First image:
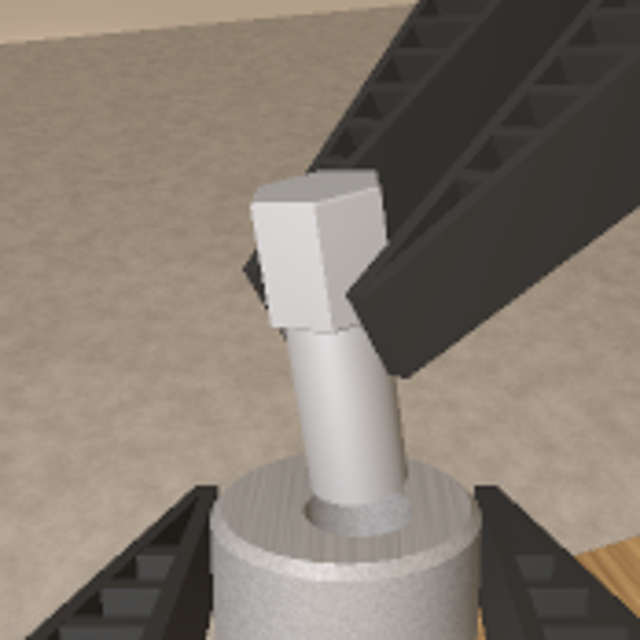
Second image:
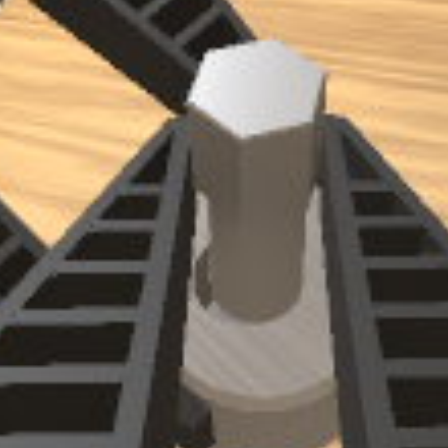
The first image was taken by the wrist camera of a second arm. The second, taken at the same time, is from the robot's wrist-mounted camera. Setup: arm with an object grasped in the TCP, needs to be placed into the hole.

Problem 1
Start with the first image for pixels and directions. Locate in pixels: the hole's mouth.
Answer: (358,509)
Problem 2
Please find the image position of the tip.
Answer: (359,478)
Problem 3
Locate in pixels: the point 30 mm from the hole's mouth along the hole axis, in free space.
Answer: (358,348)
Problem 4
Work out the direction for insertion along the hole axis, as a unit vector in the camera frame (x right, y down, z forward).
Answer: [0.00, 0.97, 0.26]
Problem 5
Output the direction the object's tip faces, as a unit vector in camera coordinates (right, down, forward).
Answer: [0.13, 0.93, 0.34]
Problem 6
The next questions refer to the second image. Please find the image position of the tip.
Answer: (256,282)
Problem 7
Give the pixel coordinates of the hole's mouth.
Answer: (242,276)
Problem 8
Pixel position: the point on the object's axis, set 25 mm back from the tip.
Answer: (257,200)
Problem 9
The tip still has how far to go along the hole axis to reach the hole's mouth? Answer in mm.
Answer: 4.0 mm
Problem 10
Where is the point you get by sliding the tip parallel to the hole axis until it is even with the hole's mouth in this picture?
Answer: (257,291)
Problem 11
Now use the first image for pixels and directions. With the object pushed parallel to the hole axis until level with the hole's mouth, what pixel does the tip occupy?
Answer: (359,499)
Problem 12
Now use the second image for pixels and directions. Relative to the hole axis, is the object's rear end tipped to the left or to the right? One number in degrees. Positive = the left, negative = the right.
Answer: -2
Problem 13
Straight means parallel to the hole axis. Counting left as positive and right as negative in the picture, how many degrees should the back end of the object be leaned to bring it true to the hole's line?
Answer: 2°
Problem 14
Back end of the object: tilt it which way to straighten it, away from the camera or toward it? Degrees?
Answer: Toward the camera, 9°
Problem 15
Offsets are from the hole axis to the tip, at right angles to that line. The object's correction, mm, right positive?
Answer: -2.7 mm
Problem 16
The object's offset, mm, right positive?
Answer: 2.7 mm
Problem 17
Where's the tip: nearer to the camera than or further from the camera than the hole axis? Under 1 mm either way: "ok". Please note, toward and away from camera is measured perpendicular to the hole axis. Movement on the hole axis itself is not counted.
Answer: nearer
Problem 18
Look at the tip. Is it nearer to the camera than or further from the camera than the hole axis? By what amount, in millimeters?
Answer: 3.2 mm nearer
